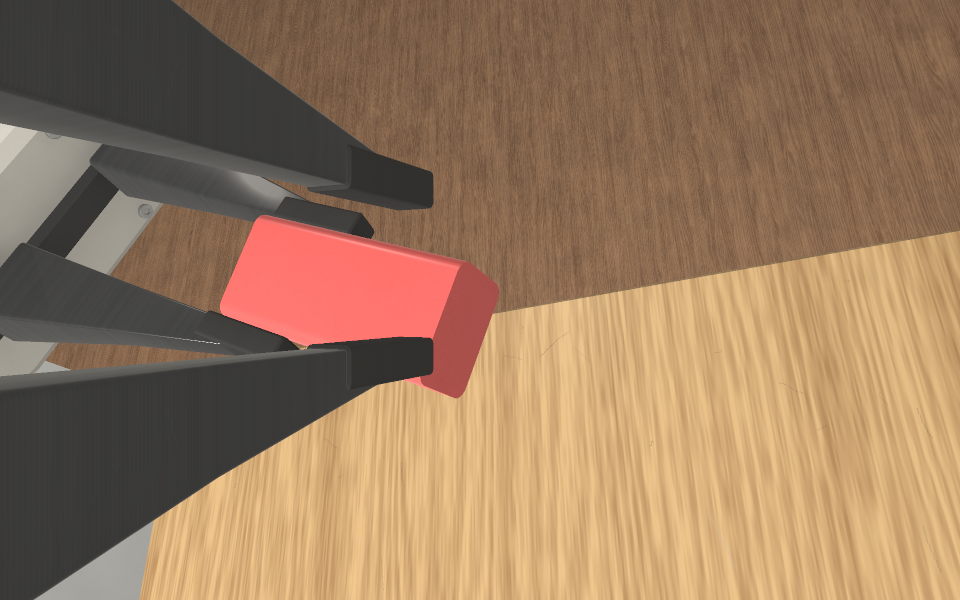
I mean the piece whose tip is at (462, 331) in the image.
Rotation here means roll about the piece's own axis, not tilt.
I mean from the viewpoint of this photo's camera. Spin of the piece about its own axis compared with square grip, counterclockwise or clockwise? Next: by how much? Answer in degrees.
counterclockwise, 14°

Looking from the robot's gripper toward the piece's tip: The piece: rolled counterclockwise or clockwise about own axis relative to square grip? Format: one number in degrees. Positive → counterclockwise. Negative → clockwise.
-14

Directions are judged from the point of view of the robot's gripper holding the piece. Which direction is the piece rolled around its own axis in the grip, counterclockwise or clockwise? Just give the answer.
clockwise
